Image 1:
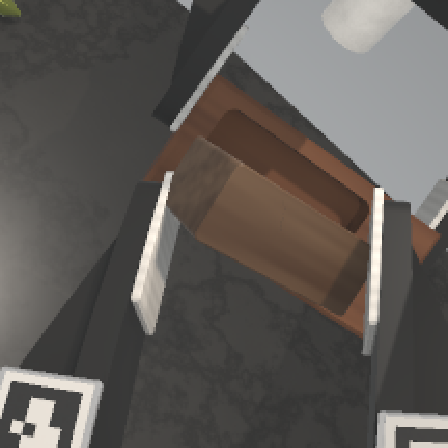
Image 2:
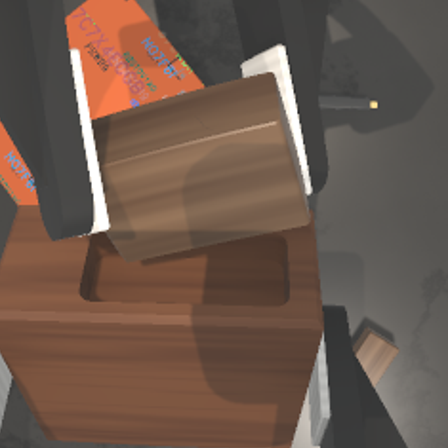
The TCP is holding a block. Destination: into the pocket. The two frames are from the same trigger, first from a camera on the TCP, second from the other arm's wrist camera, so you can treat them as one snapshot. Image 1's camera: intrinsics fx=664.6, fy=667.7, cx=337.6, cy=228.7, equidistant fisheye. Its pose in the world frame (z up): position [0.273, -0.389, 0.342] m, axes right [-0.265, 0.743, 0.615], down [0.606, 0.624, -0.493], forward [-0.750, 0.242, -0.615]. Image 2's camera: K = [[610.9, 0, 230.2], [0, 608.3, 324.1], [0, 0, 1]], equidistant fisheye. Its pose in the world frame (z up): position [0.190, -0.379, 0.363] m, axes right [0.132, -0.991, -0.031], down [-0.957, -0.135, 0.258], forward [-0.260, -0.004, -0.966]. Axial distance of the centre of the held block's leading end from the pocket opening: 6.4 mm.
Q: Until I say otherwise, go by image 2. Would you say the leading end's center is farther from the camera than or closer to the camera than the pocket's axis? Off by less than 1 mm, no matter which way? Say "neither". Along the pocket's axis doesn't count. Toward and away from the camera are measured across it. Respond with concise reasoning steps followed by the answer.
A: Leading end at [214, 216], pocket at [185, 265]
Gap along the axis ≈ 6.4 mm
Pushed straight in, it lands at [214, 240]
Its miss has a component of 24.0 px farther from the camera
Scale that way ≈ 4.12 px/mm
Offset = 24.0 / 4.12 = 5.8 mm
=> Farther
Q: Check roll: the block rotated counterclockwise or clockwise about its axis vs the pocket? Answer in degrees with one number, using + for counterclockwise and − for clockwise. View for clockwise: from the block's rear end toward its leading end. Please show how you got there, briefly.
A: Across its leading end, its midline runs from [128, 235] to [307, 196]
Matched to the pocket, that would run from [128, 233] to [307, 199]
So it's rolled about 2° counterclockwise
=> 2
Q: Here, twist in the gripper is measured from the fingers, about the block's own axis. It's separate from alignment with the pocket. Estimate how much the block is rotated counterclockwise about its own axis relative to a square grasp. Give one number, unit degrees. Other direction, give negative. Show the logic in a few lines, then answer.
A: Across its leading end, its midline runs from [128, 235] to [307, 196]
Square in the fingers, that would run from [137, 271] to [287, 165]
So it's rolled about 33° clockwise
=> -33
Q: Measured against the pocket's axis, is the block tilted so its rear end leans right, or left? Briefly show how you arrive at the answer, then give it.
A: Leading end at [214, 216]
20 mm back along its center line: [175, 131]
If it were straight, that would be at [215, 124]
The difference has a component of 40.5 px left
At about 6.56 px/mm, that's 40.5 / 6.56 = 6.2 mm
Its rear end leans asin(6.2 / 20) = 18° that way, so its leading end points right
=> Left
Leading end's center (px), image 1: [246, 207]
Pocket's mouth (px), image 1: [280, 191]
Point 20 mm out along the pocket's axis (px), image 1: [297, 205]
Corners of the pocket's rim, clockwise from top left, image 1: [230, 104], [374, 206], [327, 273], [181, 175]
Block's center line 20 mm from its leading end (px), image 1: [290, 242]
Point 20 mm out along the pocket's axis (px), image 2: [181, 181]
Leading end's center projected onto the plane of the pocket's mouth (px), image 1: [243, 203]
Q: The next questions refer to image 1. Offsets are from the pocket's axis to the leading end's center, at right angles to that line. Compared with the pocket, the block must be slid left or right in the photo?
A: Right
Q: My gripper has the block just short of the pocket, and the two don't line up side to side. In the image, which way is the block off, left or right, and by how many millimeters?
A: Left, 7.6 mm
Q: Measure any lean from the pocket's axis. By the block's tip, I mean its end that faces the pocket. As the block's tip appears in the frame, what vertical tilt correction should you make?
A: Tip tilted down
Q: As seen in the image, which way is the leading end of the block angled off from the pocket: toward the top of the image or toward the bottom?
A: top
